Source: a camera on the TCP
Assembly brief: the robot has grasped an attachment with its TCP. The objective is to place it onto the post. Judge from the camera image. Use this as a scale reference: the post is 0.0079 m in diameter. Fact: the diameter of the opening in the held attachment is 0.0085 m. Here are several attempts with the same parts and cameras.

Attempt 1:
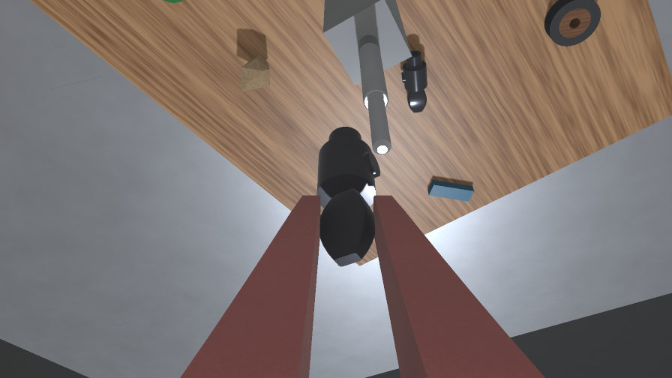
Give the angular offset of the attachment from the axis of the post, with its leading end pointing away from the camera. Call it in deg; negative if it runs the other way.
-3
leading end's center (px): (345, 139)
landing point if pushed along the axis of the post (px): (345, 138)

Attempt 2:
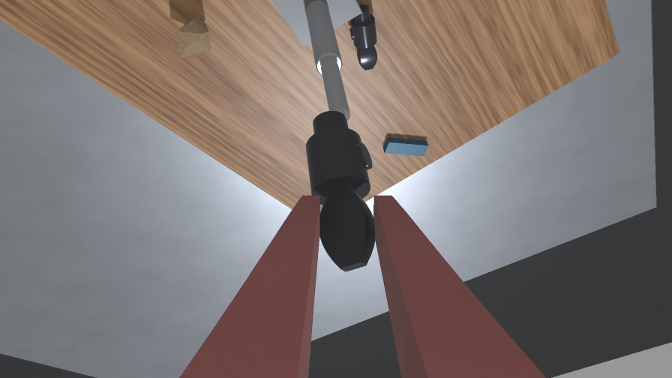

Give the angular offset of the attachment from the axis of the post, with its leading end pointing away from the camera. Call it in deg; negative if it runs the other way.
-12
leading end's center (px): (329, 121)
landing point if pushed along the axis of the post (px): (328, 116)

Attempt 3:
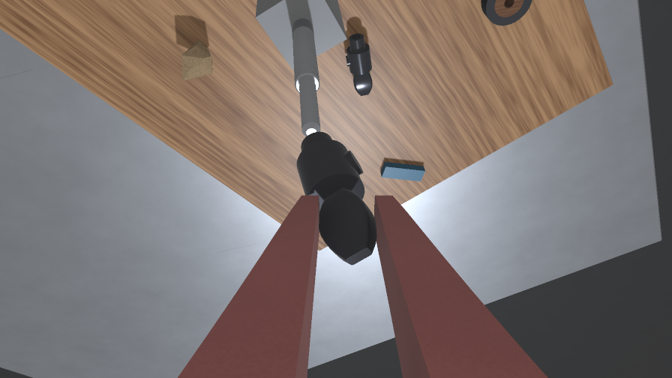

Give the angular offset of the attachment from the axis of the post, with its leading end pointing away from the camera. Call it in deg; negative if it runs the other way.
1
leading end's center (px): (316, 145)
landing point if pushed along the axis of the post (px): (315, 132)

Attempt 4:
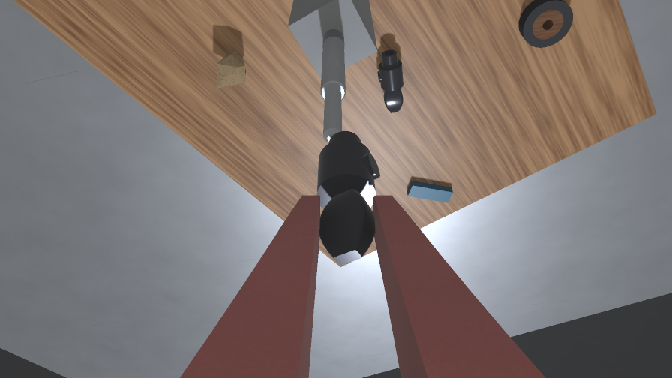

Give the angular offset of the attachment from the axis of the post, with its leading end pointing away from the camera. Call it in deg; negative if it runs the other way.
0
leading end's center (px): (344, 144)
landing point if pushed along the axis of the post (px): (344, 138)

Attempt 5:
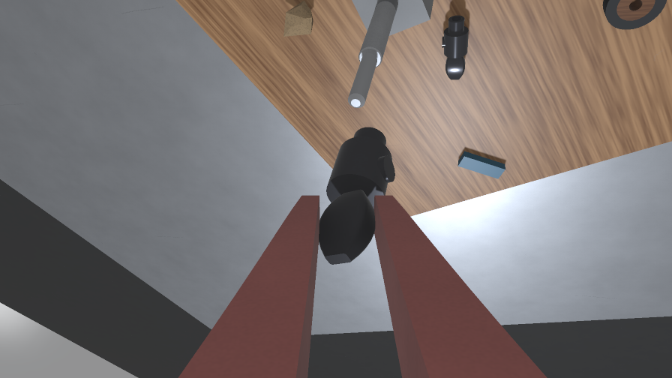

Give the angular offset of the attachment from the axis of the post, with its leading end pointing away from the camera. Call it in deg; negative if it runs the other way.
2
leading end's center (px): (369, 139)
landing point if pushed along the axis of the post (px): (379, 101)

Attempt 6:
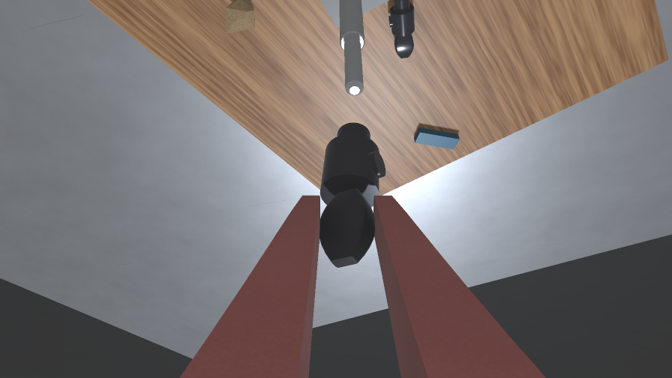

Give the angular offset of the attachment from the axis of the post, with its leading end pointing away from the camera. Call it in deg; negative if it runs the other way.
1
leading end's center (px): (353, 134)
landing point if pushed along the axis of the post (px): (352, 98)

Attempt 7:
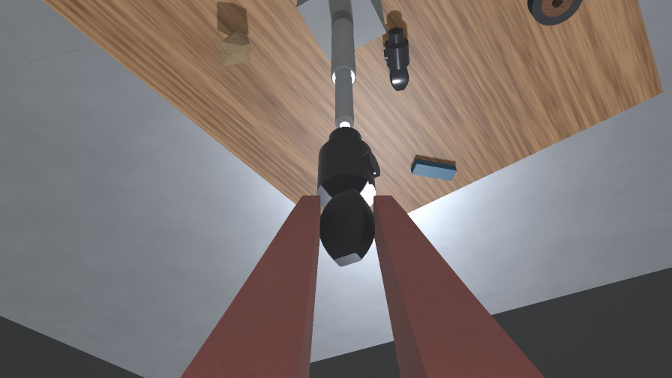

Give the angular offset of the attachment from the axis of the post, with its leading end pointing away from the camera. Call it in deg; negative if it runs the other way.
0
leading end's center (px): (345, 139)
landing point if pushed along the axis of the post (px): (344, 126)

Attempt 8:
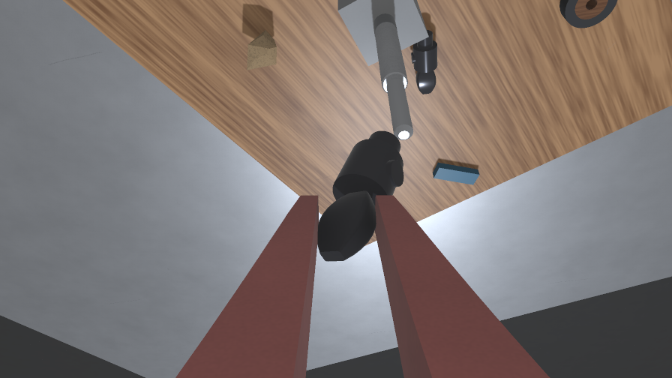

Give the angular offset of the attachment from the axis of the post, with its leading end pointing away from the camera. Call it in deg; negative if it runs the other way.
5
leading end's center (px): (384, 144)
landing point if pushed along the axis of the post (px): (384, 139)
